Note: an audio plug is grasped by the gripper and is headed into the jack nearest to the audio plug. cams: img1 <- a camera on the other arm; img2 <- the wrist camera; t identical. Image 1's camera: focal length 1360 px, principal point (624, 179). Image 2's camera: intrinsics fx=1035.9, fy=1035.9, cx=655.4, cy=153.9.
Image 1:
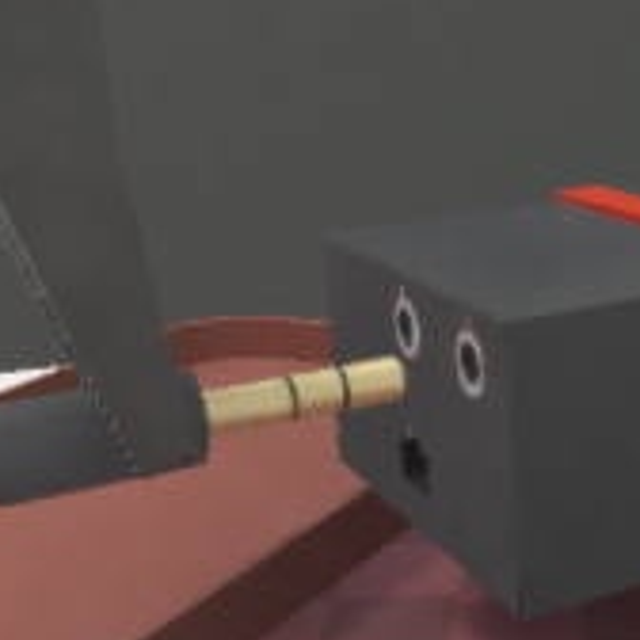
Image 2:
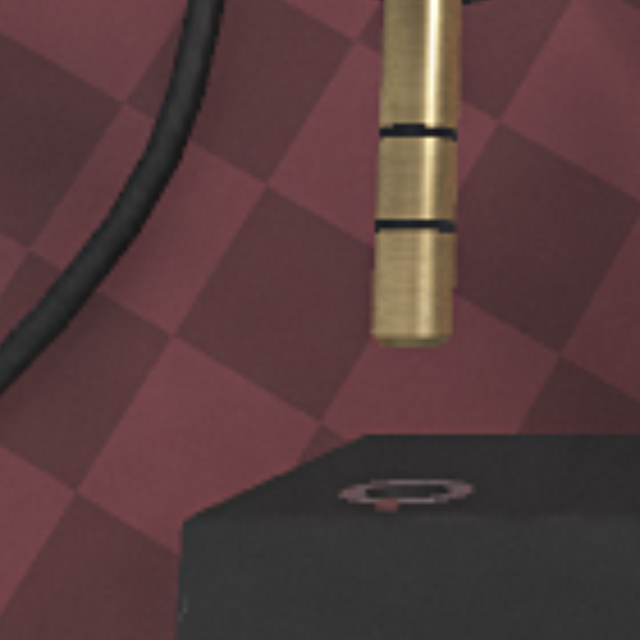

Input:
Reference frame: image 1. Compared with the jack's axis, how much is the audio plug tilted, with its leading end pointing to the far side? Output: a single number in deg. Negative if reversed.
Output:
0
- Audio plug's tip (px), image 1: (400, 377)
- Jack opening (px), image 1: (469, 363)
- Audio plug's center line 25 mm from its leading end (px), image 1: (232, 410)
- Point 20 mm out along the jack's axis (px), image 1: (344, 388)
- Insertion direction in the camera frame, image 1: [0.86, -0.11, 0.51]
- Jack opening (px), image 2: (407, 491)
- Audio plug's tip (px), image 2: (411, 346)
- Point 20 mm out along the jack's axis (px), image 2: (415, 236)
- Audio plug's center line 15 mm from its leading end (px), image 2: (417, 160)
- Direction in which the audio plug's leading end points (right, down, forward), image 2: [0.00, 0.99, -0.14]
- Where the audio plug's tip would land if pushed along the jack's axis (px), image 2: (407, 491)
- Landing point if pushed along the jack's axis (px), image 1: (469, 363)
